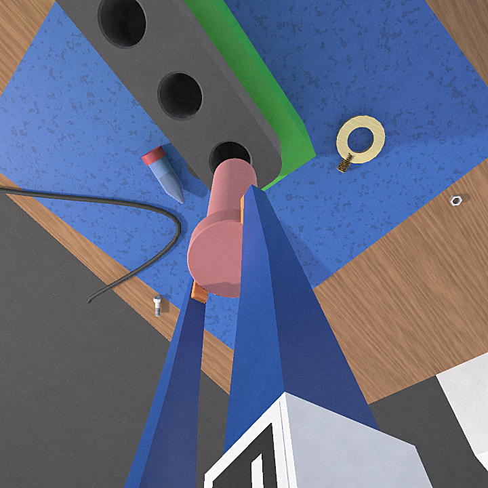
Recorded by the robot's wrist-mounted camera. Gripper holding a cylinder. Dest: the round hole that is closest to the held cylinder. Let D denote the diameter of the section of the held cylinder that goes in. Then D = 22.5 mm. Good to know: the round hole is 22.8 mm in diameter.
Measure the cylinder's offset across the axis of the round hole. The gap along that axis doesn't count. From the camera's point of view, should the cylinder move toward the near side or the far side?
Toward the near side.

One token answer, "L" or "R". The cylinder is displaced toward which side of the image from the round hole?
R

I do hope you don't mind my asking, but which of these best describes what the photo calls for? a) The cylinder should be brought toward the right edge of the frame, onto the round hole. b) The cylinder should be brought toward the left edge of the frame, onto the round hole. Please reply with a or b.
b

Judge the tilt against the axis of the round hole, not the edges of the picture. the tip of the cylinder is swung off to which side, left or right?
left

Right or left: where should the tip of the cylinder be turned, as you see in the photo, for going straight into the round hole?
right
